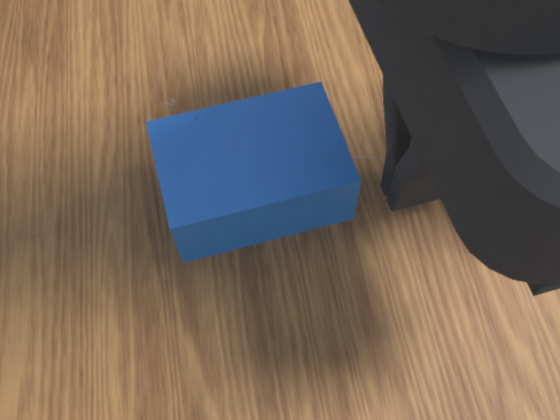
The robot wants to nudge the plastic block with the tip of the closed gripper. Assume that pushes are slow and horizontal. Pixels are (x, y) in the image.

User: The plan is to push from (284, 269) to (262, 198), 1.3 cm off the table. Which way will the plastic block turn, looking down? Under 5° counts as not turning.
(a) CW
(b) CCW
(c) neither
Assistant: c
